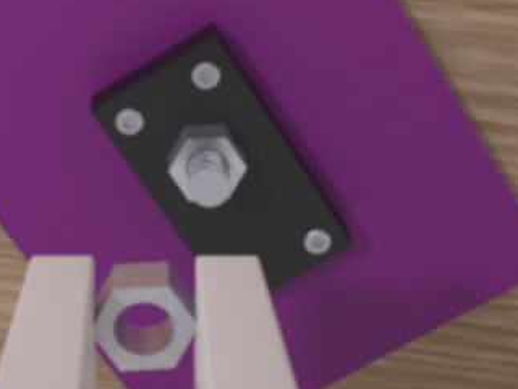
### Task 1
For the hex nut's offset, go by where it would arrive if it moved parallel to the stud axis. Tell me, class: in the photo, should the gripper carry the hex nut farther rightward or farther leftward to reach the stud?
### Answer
It should carry it farther rightward.

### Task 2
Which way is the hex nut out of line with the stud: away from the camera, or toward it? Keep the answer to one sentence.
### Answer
It is out of line toward the camera.

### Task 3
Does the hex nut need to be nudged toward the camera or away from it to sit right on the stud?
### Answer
Away from it
